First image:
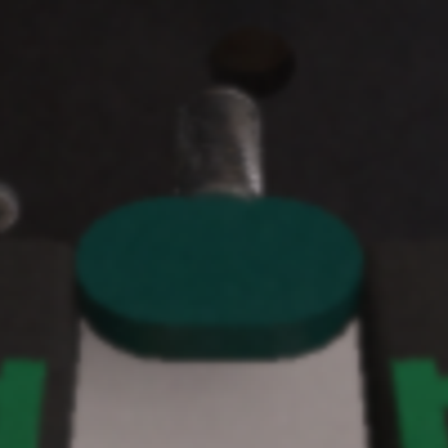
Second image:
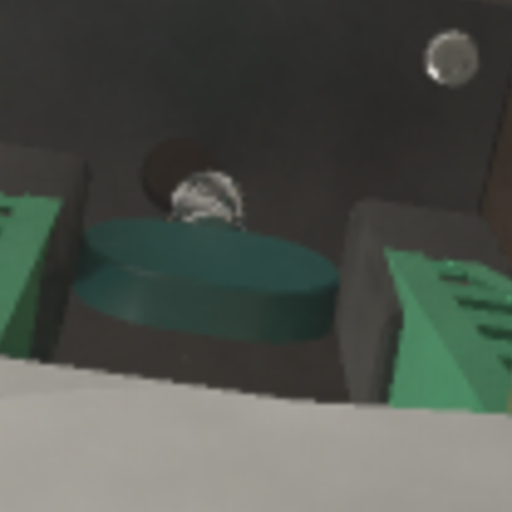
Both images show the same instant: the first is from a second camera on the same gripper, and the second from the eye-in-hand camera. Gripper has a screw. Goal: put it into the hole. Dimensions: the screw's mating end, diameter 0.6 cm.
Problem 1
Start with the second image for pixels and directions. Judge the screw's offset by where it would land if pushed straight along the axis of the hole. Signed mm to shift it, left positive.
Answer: 2.4 mm
